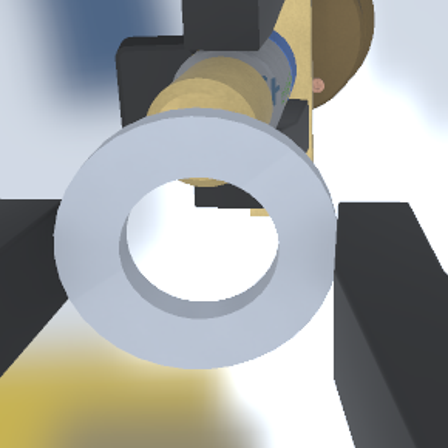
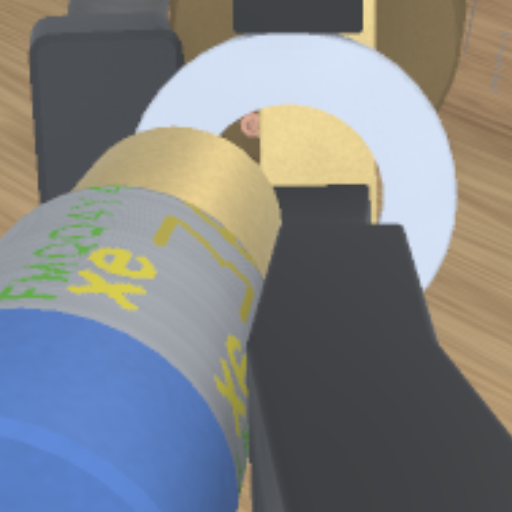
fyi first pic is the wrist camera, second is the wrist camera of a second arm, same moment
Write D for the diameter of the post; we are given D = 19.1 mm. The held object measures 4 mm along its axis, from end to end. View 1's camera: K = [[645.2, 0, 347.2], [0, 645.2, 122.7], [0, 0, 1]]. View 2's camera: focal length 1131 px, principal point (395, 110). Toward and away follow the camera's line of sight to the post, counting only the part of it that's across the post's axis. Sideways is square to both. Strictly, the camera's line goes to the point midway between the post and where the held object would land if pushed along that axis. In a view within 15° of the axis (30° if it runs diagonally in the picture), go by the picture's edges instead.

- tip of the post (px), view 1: (199, 137)
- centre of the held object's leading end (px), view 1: (203, 235)
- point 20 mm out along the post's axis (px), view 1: (165, 183)
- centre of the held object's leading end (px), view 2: (290, 196)
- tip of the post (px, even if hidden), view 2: (183, 217)
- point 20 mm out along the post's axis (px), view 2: (215, 156)
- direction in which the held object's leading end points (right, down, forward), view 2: [-0.01, 0.15, -0.99]
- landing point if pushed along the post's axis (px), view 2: (272, 261)
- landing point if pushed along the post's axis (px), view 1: (228, 185)

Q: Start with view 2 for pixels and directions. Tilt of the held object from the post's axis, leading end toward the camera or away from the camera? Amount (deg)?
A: toward, 6°

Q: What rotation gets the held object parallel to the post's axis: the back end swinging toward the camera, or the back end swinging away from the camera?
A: toward

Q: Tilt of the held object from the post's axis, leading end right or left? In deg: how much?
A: left, 3°

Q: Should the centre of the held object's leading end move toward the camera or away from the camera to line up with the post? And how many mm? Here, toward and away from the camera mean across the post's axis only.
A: toward, 1 mm

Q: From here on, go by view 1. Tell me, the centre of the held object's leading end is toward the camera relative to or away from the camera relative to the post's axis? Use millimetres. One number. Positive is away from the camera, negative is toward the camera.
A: +5

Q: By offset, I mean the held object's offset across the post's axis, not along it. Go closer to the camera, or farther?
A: Closer.
